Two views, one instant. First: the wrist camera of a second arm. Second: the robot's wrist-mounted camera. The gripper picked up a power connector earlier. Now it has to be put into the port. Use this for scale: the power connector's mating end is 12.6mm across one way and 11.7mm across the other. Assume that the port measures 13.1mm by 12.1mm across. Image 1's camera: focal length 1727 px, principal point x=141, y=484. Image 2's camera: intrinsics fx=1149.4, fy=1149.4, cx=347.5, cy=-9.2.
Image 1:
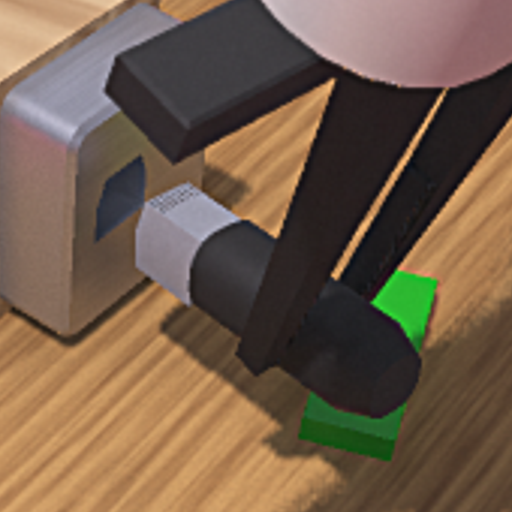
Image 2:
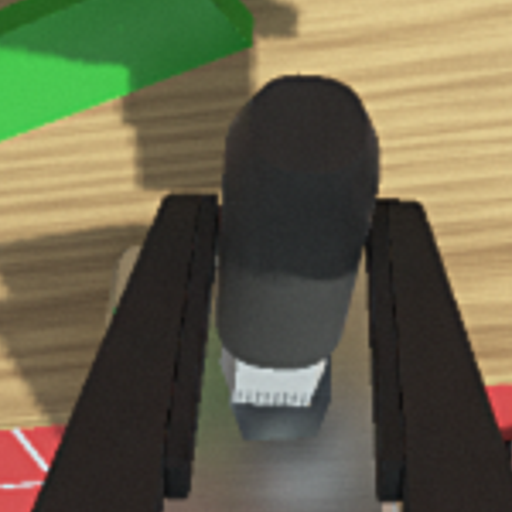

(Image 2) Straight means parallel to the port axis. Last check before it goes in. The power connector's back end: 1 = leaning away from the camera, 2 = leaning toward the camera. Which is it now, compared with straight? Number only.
2

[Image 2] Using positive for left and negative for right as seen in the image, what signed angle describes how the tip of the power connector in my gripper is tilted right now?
10°

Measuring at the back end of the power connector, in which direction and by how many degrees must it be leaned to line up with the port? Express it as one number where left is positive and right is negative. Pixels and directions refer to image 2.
+10°
